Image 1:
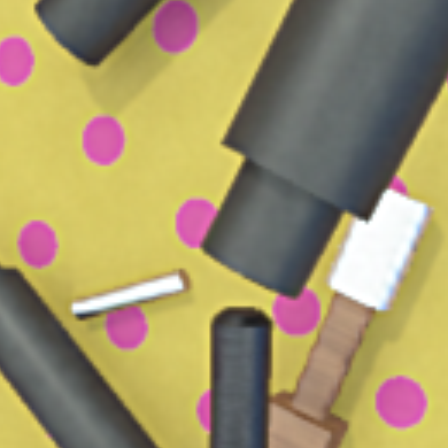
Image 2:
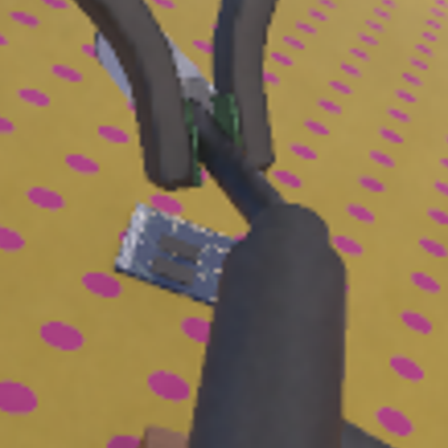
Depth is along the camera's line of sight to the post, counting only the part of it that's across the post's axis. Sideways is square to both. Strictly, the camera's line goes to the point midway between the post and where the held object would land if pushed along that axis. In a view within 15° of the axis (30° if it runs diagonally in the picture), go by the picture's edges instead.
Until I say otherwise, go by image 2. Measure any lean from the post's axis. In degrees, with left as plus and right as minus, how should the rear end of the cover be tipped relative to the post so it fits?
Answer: -24°
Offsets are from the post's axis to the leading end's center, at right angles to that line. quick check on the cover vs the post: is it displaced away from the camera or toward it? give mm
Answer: toward the camera, 1.7 mm
